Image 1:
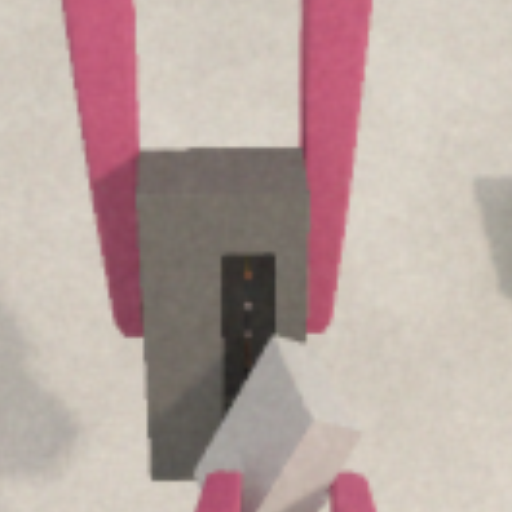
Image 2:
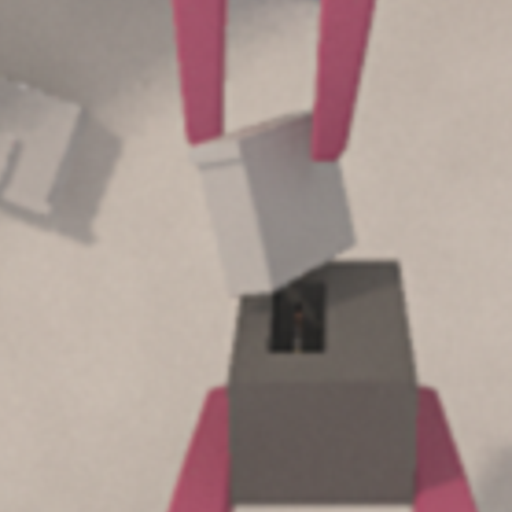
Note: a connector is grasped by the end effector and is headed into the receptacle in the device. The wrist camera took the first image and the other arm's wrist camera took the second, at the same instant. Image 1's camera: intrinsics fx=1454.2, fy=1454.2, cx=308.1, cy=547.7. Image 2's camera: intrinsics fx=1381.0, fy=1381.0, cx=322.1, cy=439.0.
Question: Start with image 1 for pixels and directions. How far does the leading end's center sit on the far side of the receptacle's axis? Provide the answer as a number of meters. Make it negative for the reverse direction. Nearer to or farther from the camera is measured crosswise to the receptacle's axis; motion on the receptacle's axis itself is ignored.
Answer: 0.009
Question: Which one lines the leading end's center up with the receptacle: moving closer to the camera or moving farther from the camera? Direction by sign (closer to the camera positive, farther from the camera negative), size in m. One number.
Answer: 0.009
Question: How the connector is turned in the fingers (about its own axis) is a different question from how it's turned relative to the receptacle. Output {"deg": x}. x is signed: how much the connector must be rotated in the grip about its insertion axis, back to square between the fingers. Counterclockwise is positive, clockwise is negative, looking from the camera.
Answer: {"deg": 28}
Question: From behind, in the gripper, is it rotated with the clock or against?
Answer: with
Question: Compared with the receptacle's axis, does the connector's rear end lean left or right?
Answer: right
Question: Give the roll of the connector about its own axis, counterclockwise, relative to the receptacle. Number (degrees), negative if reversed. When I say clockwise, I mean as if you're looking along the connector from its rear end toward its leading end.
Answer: -26
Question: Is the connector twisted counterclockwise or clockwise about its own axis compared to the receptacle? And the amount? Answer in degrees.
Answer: clockwise, 26 degrees
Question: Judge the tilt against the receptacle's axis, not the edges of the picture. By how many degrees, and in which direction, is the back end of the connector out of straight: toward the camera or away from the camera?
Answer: 10°, away from the camera
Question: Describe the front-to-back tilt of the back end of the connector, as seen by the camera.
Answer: Leaning away from the camera
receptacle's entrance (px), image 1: (248, 340)
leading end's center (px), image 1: (252, 411)
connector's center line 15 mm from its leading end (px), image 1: (282, 486)
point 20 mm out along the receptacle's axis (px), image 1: (255, 419)
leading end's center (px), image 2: (296, 269)
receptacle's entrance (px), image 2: (298, 315)
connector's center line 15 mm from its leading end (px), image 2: (270, 153)
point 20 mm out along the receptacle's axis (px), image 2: (296, 154)
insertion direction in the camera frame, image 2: [0.00, 0.90, 0.44]
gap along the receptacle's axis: 0.003 m
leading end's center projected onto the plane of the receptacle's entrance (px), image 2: (296, 290)
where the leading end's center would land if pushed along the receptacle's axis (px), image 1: (251, 401)
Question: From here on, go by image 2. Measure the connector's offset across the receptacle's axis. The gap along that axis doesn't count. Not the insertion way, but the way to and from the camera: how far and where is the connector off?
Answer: 9 mm too far from the camera
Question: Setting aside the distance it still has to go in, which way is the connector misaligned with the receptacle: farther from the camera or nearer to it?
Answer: Farther
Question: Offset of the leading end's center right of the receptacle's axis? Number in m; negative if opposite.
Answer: 0.000
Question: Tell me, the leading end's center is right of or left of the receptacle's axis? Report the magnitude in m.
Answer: 0.000 m
